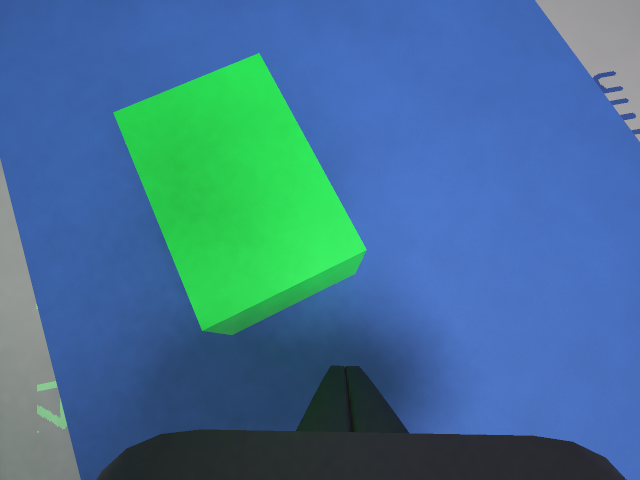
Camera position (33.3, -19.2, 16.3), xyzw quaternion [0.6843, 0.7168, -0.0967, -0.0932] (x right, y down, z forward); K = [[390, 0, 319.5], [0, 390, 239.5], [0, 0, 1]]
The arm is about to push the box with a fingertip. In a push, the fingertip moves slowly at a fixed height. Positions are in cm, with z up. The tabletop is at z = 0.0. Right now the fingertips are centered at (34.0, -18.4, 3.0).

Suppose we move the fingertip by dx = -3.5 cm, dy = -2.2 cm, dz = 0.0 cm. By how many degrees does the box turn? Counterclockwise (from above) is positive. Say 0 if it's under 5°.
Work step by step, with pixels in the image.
The push goes from (344, 370) to (283, 262).
In the image, it goes mostly up.
The center of mass is at (245, 200). Projected to the push's height, it's at (240, 191).
The push's line passes through the center of mass.
Pushing up, through the center of mass, slides it with almost no turn.
Answer: 0
